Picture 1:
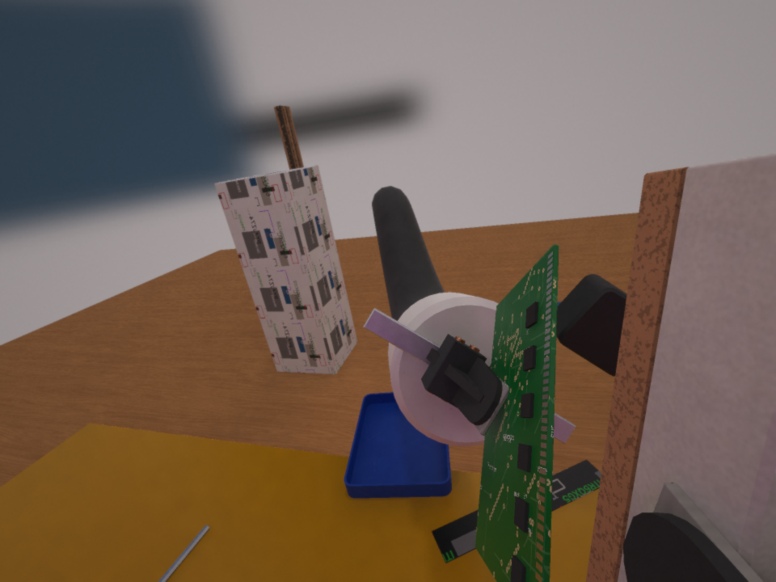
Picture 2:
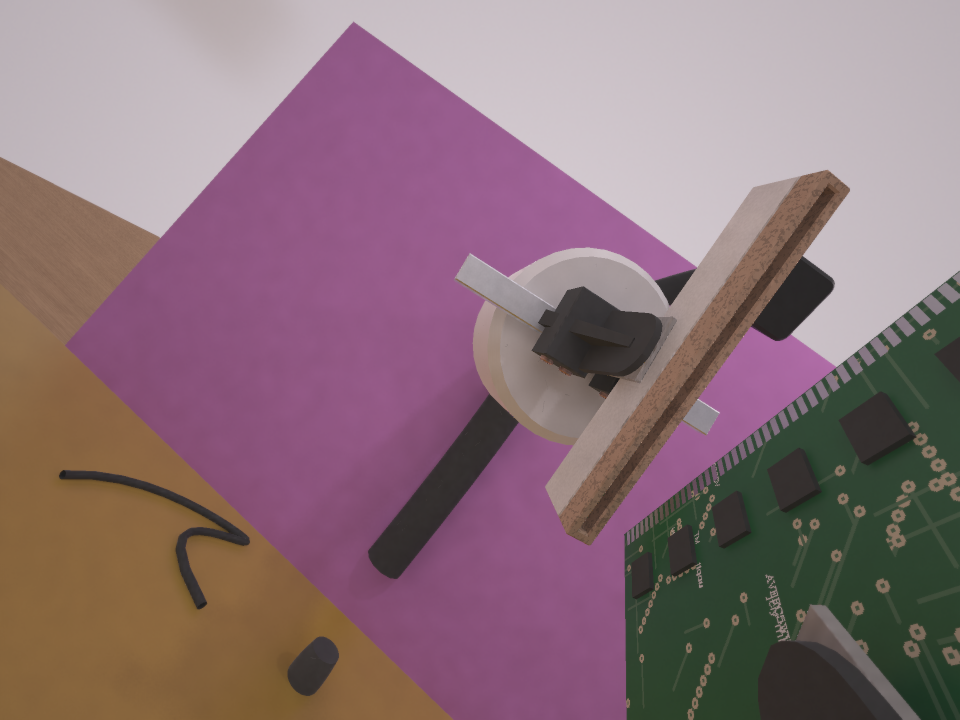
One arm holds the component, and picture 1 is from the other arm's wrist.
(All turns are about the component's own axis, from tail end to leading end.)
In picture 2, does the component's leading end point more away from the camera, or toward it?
away
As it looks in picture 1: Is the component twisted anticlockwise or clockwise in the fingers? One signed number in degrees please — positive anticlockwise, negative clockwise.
17
